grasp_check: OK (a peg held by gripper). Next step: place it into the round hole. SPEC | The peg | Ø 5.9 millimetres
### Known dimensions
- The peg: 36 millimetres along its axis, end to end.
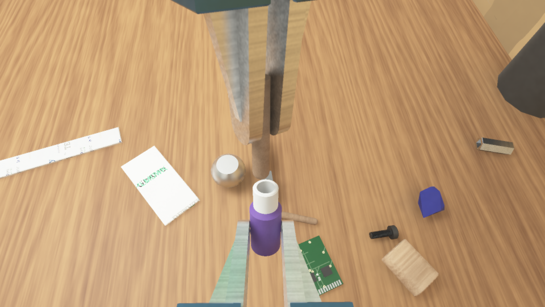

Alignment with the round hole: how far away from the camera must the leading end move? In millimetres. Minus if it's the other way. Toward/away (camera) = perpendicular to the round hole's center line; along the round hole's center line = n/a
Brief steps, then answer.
Leading end at (261, 177), round hole at (265, 187)
Gap along the axis ≈ 5.8 mm
Pushed straight in, it lands at (261, 190)
Its miss has a component of 3.0 px closer to the camera
Scale that way ≈ 1.88 px/mm
Offset = 3.0 / 1.88 = 1.6 mm
Answer: 1.6

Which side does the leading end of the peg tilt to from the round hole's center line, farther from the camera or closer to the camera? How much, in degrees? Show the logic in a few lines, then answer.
Leading end at (261, 177)
10 mm back along its center line: (260, 153)
If it were straight, that would be at (260, 154)
The difference has a component of 0.4 px farther from the camera
At about 1.79 px/mm, that's 0.4 / 1.79 = 0.2 mm
Its back end leans asin(0.2 / 10) = 1° that way, so its leading end points closer to the camera
Answer: 1 deg closer

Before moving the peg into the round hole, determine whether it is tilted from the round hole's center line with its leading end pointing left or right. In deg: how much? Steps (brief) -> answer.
Leading end at (261, 177)
10 mm back along its center line: (260, 153)
If it were straight, that would be at (260, 154)
The difference has a component of 0.0 px left
At about 3.06 px/mm, that's 0.0 / 3.06 = 0.0 mm
Its back end leans asin(0.0 / 10) = 0° that way
Answer: 0 deg

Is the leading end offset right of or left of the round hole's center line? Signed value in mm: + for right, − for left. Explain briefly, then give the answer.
Leading end at (261, 177), round hole at (265, 187)
Gap along the axis ≈ 5.8 mm
Pushed straight in, it lands at (261, 190)
Its miss has a component of 4.6 px left
Scale that way ≈ 2.79 px/mm
Offset = 4.6 / 2.79 = 1.6 mm
Answer: -1.6

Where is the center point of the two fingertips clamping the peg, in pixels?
(261, 135)

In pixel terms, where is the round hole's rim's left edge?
(256, 187)
